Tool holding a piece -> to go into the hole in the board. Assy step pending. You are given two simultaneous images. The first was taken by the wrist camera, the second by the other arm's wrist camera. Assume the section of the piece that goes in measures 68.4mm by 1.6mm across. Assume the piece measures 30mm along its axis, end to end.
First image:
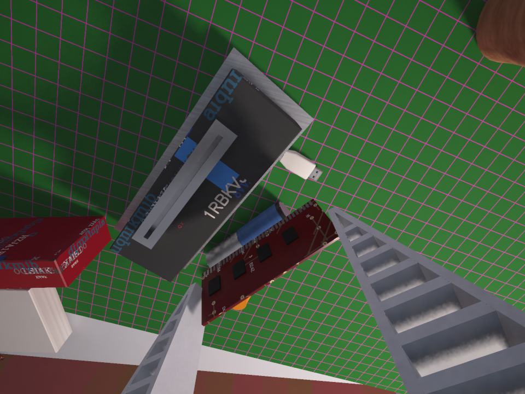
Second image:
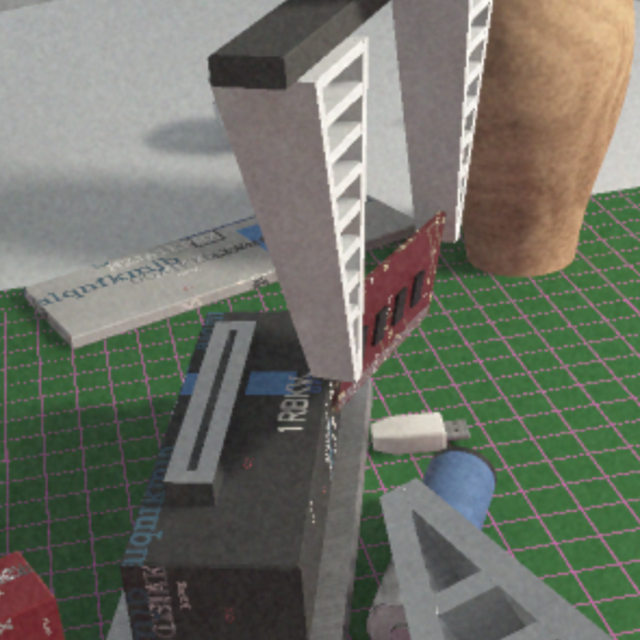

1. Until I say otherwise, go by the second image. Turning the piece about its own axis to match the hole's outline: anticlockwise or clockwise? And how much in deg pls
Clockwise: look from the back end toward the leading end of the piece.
Anticlockwise, 17°

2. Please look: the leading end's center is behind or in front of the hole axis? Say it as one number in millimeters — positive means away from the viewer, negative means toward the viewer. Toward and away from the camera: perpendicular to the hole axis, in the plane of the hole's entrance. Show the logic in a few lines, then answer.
The second image: leading end at (383, 359), hole at (214, 393)
The first image: leading end at (256, 237), hole at (179, 191)
Let g be the gap along the axis, d the offset away from the second image's camera, and s the offset to the right in the second image
s ≈ 43.6 mm
In the second image it looks 3.5 mm out along the axis: 0.86 g + 0.51 d - 0.04 s = 3.5
In the first image it looks -1.2 mm out along the axis: 0.49 g - 0.87 d - 0.11 s = -1.2
Solving: g = 6.4 mm, d = -0.5 mm
So: -0.5

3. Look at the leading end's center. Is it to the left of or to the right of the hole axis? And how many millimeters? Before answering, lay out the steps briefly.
Leading end at (383, 359), hole at (214, 393)
Gap along the axis ≈ 6.4 mm
Pushed straight in, it lands at (384, 380)
Its miss has a component of 170.6 px to the right
Scale that way ≈ 3.92 px/mm
Offset = 170.6 / 3.92 = 43.5 mm
So: Right, 43.5 mm

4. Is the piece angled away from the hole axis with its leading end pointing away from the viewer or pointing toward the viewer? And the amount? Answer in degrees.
Toward, 3°

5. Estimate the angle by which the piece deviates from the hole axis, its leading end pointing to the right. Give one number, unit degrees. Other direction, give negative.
-11
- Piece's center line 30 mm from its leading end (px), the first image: (270, 282)
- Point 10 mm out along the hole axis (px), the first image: (173, 200)
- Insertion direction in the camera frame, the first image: [-0.01, -0.42, 0.91]
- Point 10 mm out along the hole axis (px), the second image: (210, 360)
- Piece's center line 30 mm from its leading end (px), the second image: (401, 248)
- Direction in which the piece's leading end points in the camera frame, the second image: [-0.07, 0.89, 0.45]
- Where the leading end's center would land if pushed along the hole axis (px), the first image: (256, 231)
